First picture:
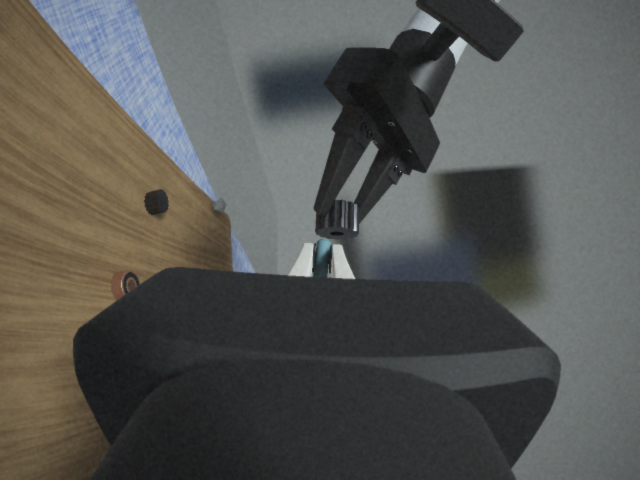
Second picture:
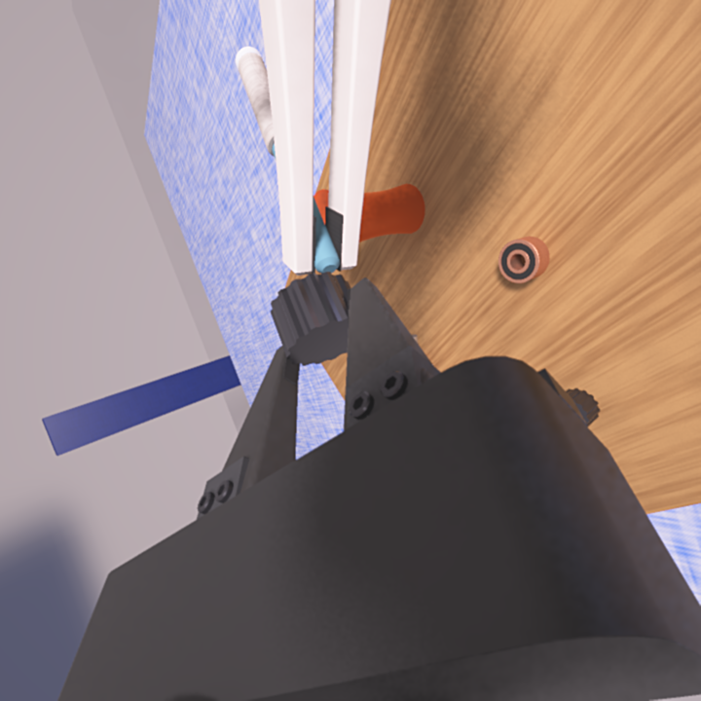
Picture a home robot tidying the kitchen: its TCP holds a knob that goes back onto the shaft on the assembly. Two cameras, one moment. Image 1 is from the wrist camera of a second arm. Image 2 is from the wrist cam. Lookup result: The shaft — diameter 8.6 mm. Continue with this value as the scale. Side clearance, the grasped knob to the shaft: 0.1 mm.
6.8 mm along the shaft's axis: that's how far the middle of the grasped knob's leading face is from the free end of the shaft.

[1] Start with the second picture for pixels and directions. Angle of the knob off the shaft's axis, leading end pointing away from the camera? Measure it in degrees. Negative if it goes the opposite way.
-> -1
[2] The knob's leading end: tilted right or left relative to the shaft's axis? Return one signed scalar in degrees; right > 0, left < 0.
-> -3
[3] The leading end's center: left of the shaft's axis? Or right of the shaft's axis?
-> Left
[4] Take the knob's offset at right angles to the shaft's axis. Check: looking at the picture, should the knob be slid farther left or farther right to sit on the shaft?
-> Farther right
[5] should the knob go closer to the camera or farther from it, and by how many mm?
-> closer to the camera, 3 mm
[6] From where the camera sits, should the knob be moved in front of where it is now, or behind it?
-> in front
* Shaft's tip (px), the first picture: (324, 239)
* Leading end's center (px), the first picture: (336, 233)
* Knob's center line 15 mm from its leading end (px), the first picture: (337, 211)
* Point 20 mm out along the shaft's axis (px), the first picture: (327, 209)
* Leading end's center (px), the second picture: (310, 299)
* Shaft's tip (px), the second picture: (329, 269)
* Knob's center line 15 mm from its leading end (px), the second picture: (325, 336)
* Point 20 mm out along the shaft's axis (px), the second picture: (348, 318)
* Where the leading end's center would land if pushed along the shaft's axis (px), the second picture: (304, 283)
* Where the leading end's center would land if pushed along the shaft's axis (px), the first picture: (335, 243)
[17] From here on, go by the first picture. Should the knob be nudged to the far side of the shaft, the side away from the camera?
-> No
